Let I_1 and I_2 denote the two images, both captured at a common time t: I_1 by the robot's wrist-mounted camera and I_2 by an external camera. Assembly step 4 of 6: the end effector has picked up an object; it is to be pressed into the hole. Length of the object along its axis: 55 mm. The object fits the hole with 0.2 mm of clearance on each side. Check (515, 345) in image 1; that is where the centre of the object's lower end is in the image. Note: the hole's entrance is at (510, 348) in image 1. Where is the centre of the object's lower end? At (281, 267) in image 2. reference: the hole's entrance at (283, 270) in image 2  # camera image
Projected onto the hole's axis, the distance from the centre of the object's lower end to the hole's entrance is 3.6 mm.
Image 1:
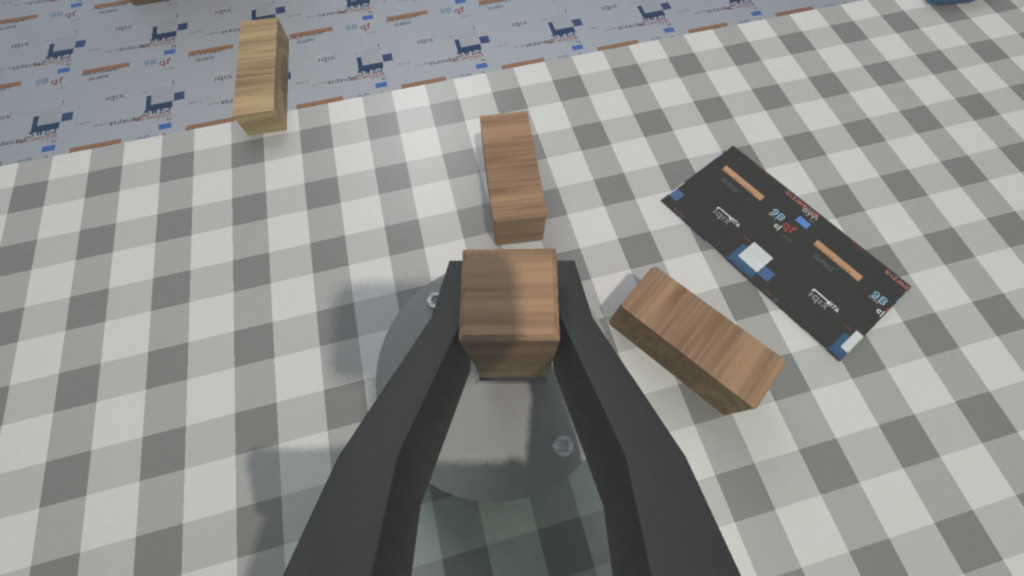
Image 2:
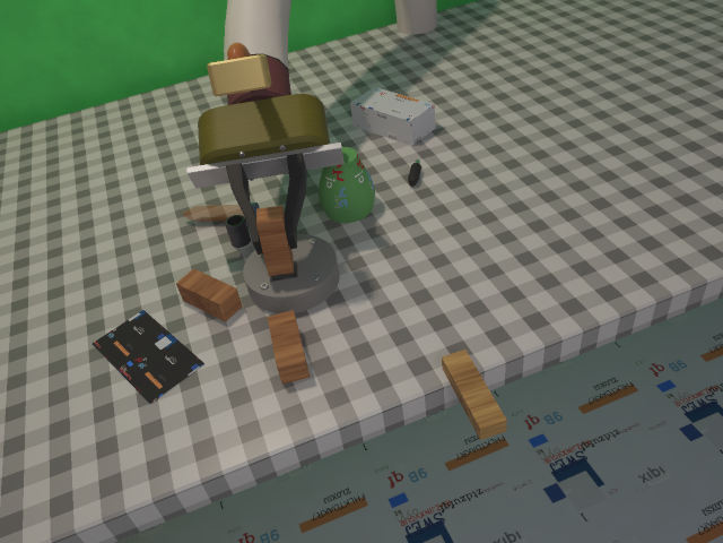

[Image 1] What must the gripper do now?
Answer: Swing the object's top 2.3° toward the top of the picture, pivoting on its tip. Shift the object 1 mm left. Then slide it straight in.
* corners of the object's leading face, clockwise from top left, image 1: (487, 318), (542, 318), (544, 374), (486, 374)
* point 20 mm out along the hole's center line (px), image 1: (510, 332)
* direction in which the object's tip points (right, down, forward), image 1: [0.03, 0.34, 0.94]
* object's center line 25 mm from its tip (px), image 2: (276, 243)
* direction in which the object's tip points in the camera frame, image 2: [0.10, 0.77, 0.63]
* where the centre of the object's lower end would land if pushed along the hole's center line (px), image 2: (282, 270)
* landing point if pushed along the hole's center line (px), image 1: (515, 348)
